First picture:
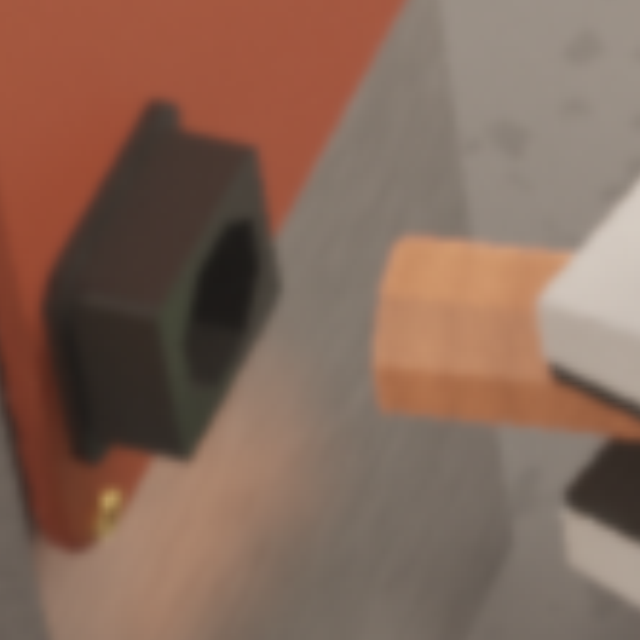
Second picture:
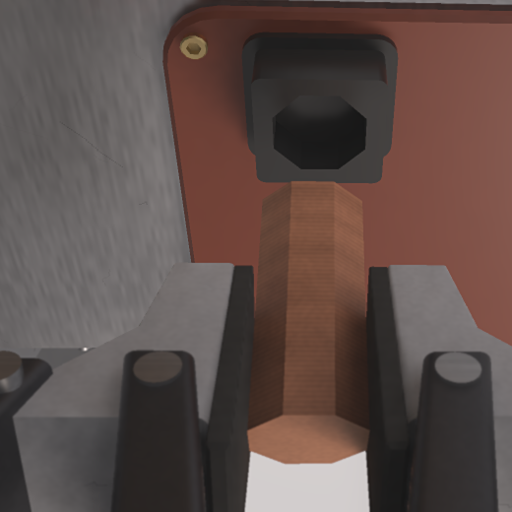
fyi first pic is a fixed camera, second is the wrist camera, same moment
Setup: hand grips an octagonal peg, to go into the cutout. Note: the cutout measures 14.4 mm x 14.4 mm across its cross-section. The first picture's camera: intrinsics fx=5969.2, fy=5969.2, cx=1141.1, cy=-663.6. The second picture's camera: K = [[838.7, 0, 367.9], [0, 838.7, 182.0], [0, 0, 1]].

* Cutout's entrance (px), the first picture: x=221, y=304
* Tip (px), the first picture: x=397, y=324
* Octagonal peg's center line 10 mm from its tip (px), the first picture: x=512, y=336
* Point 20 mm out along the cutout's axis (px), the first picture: x=441, y=356
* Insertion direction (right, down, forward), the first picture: [-0.95, -0.18, 0.24]
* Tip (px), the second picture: x=312, y=212
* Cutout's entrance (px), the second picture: x=319, y=133
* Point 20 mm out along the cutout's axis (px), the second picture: x=318, y=223
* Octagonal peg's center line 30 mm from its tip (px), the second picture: x=309, y=408
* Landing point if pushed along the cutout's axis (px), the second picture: x=313, y=148
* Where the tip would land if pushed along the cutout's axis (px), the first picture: x=237, y=286
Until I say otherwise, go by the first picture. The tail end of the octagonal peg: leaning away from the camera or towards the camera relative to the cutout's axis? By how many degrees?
Away, 5°
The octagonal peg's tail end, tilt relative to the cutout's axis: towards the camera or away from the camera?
Away
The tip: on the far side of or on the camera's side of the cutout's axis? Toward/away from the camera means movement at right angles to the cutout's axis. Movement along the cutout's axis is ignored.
Far side
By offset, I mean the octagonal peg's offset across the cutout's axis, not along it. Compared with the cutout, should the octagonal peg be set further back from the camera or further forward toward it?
Further forward
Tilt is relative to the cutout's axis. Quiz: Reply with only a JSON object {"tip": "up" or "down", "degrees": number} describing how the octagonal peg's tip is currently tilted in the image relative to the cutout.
{"tip": "down", "degrees": 7}
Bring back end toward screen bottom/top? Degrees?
Toward screen bottom, 7°
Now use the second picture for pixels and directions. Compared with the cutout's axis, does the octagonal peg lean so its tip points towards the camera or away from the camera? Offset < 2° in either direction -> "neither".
Towards
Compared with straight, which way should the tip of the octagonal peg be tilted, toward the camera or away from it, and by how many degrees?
Away from the camera, 9°
